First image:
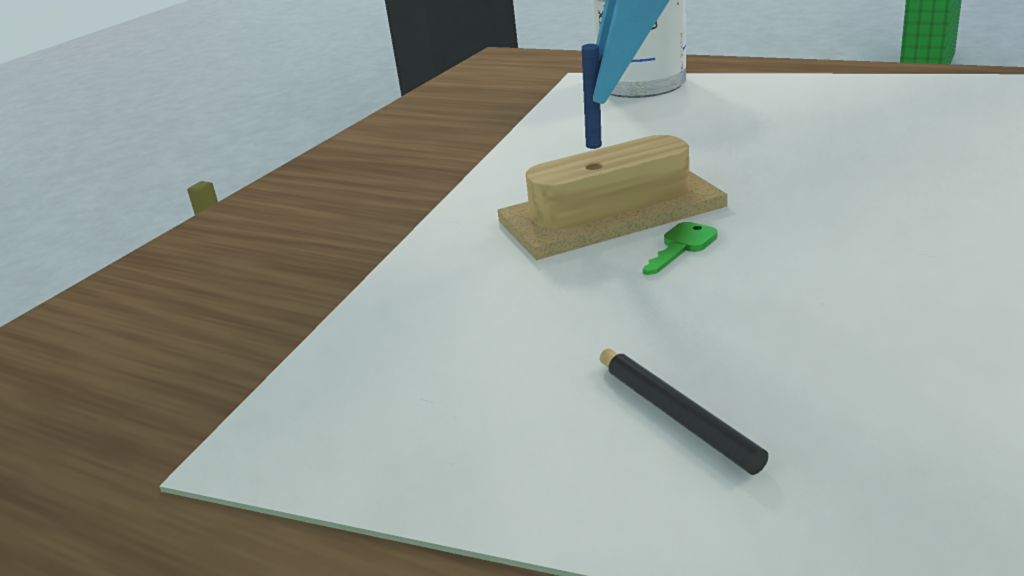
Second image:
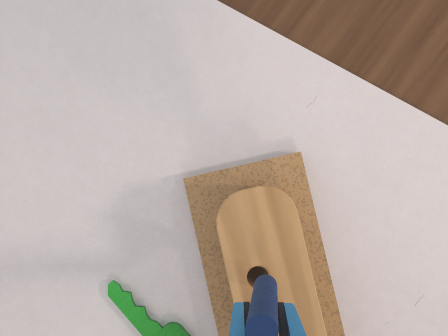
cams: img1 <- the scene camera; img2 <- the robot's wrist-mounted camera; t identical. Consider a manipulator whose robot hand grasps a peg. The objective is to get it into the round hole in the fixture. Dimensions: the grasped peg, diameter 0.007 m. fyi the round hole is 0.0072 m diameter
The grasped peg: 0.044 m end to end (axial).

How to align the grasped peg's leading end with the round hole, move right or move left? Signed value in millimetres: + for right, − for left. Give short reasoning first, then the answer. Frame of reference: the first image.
Leading end at [593, 145], round hole at [594, 166]
Gap along the axis ≈ 8.8 mm
Pushed straight in, it lands at [595, 164]
Its miss has a component of 1.1 px right
Scale that way ≈ 2.31 px/mm
Offset = 1.1 / 2.31 = 0.5 mm
Answer: -0.5

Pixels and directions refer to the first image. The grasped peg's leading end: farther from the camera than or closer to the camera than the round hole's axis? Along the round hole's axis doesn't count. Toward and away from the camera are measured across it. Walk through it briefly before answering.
Leading end at [593, 145], round hole at [594, 166]
Gap along the axis ≈ 8.8 mm
Pushed straight in, it lands at [595, 164]
Its miss has a component of 1.7 px farther from the camera
Scale that way ≈ 0.88 px/mm
Offset = 1.7 / 0.88 = 1.9 mm
Answer: farther

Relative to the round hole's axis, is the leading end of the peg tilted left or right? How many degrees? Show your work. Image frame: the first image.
Leading end at [593, 145]
30 mm back along its center line: [591, 79]
If it were straight, that would be at [588, 77]
The difference has a component of 2.2 px right
At about 2.43 px/mm, that's 2.2 / 2.43 = 0.9 mm
Its tail end leans asin(0.9 / 30) = 2° that way, so its leading end points left
Answer: left, 2°

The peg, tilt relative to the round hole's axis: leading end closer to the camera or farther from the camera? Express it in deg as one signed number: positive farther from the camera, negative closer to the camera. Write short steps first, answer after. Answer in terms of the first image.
If it were straight, the peg would be seen about 69° from end-on
It's seen about 64° from end-on
Its tail end leans 69 - 64 = 5° closer to the camera, so its leading end points farther from the camera
Answer: 5
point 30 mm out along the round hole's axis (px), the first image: [589, 99]
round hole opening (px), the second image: [258, 277]
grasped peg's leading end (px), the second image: [265, 285]
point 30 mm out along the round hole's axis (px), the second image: [264, 299]
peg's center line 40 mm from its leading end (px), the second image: [262, 325]
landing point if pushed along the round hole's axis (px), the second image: [263, 280]

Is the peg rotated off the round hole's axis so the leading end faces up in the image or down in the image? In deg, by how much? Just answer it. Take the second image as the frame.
up, 1°
